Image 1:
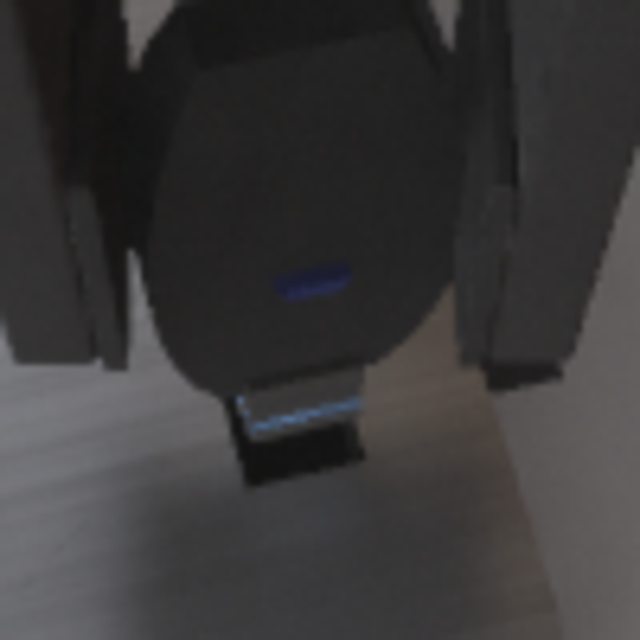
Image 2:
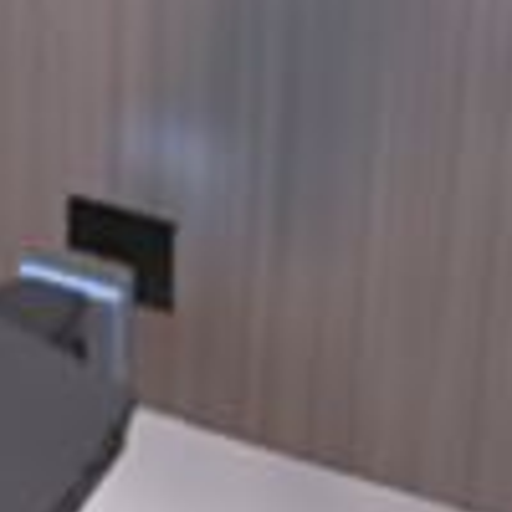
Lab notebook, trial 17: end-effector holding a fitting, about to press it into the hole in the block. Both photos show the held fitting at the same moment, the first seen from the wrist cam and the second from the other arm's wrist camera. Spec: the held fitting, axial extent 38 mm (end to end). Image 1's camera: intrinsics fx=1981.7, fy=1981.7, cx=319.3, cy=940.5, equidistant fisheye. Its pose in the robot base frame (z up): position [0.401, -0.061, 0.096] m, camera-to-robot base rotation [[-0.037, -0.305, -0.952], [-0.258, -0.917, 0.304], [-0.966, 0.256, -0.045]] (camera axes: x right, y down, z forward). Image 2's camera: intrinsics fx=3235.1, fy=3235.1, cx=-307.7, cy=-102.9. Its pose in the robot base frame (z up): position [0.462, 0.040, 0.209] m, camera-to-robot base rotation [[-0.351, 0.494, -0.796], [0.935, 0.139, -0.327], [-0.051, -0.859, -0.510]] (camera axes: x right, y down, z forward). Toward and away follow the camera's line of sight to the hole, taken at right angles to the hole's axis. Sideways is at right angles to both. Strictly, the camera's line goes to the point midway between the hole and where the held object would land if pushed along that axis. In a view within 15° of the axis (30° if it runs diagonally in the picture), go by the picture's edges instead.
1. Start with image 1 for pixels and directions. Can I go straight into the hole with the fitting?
Yes. It's lined up and straight, so slide it straight in.
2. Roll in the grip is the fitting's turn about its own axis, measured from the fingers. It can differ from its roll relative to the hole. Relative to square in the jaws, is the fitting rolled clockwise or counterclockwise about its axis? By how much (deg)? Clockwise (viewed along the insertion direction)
14° counterclockwise
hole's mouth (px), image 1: (291, 420)
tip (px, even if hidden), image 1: (290, 395)
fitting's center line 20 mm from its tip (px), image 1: (291, 226)
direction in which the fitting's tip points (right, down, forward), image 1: [-0.02, 0.15, 0.99]
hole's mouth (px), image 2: (120, 254)
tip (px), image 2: (97, 285)
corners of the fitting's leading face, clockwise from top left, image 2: (65, 248), (130, 267), (129, 322), (65, 303)
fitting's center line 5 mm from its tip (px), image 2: (63, 331)
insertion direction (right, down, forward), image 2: [0.50, -0.46, 0.73]
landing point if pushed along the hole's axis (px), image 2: (120, 254)
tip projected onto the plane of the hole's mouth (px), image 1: (291, 420)
